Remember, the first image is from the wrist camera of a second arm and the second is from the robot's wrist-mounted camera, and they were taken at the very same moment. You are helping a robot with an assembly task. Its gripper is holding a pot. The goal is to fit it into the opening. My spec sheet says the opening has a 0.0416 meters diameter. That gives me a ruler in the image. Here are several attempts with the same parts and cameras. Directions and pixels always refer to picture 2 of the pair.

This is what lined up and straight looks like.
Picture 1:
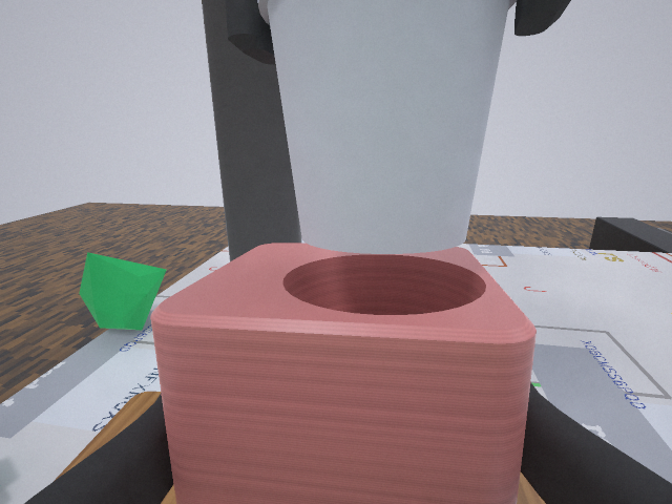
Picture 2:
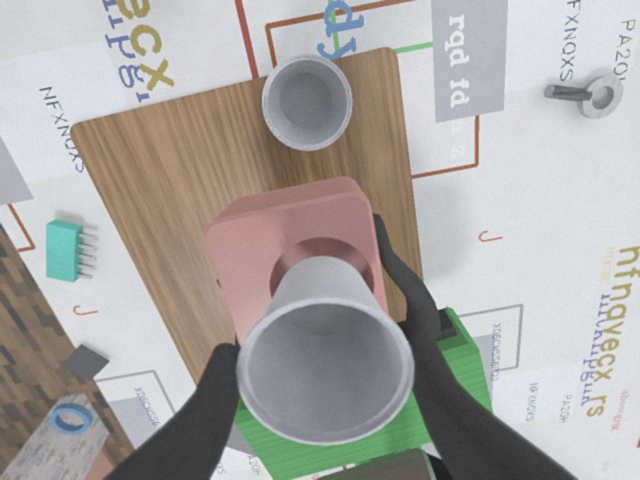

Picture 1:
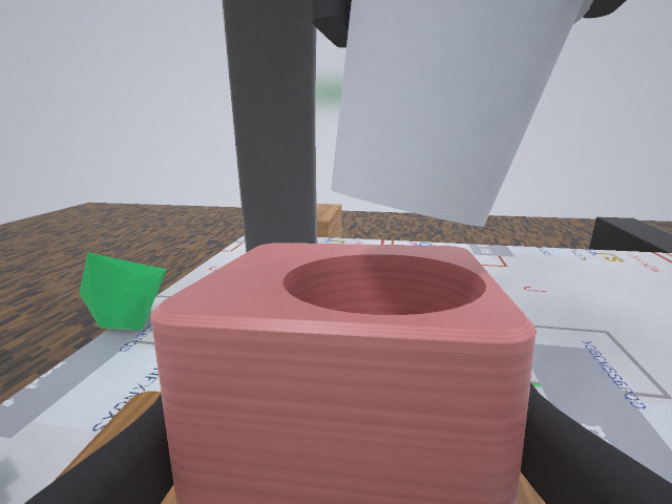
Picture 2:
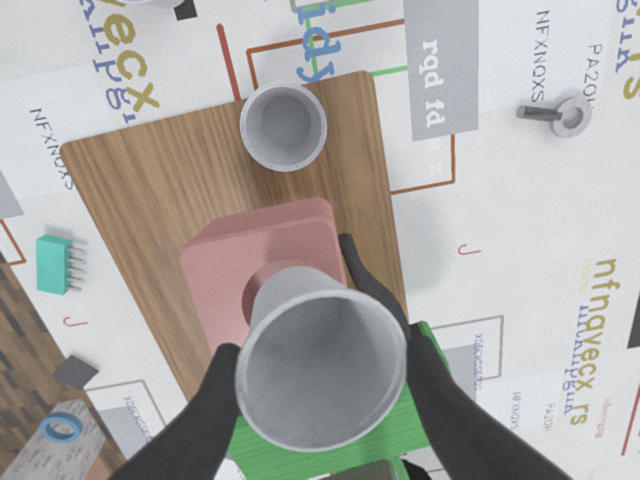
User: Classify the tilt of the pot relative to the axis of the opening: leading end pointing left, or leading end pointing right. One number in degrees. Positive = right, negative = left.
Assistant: -11.6
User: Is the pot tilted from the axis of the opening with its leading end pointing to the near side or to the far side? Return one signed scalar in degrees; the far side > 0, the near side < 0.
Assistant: +7.5
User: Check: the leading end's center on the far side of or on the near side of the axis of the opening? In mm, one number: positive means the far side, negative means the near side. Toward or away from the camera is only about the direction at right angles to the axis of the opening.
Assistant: -6.8

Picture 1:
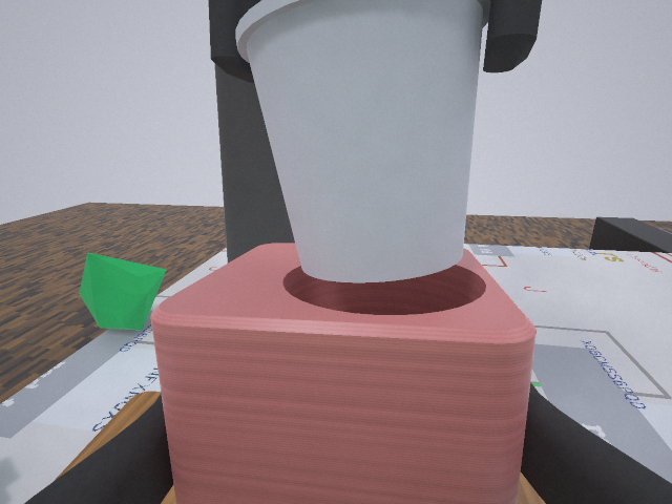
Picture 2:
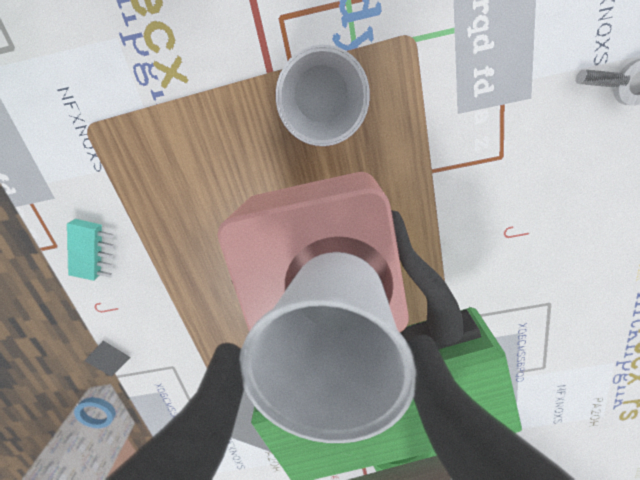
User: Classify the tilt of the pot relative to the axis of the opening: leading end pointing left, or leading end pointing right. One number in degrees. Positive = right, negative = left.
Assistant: +5.1
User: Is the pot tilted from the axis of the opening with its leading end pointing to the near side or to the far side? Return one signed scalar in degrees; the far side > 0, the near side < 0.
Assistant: -1.7
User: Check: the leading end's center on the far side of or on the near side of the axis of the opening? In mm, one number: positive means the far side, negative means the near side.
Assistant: +0.1

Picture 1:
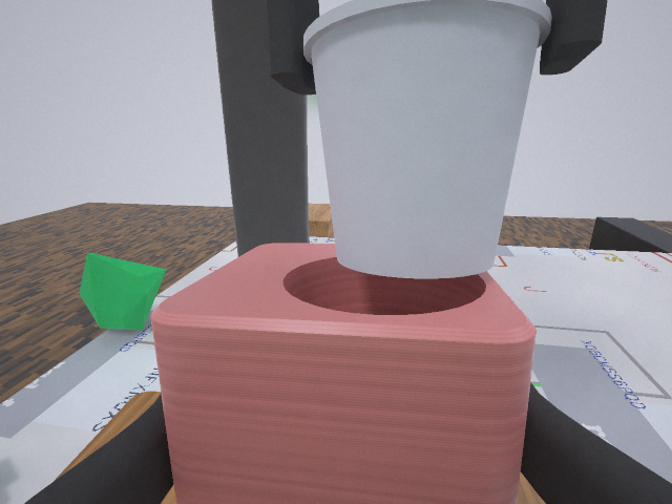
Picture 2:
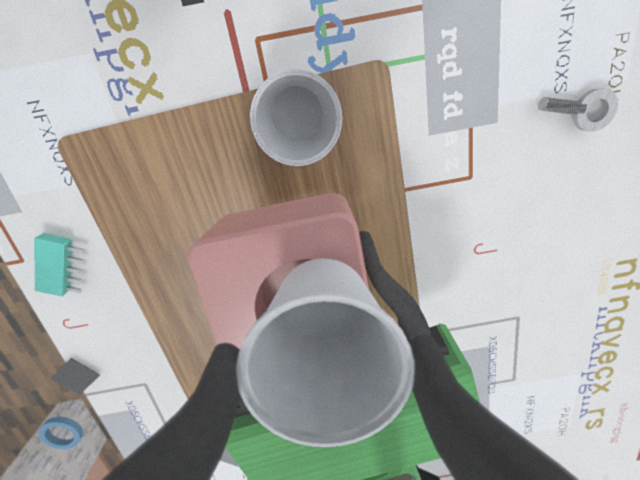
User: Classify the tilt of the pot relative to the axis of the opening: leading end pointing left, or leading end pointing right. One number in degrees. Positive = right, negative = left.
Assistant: +0.3
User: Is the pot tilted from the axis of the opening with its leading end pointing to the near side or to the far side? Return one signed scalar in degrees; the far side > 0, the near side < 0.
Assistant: +1.3
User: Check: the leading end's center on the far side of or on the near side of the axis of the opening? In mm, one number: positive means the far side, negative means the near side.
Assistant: -5.5

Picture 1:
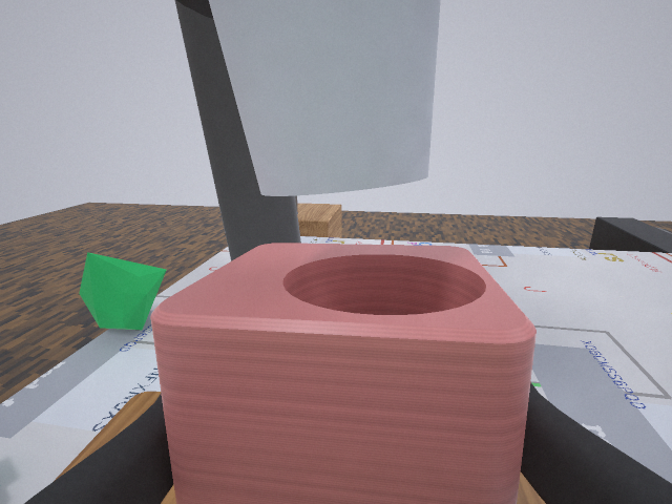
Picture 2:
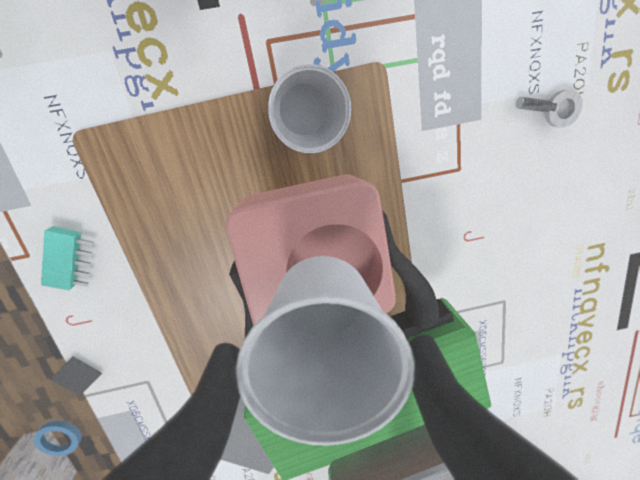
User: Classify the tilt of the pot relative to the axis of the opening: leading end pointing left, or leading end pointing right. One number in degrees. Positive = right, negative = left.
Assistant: +4.9
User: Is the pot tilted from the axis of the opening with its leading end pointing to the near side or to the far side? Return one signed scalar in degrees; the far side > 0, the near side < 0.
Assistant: -2.2
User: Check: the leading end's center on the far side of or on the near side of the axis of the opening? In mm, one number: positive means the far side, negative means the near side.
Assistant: +0.7
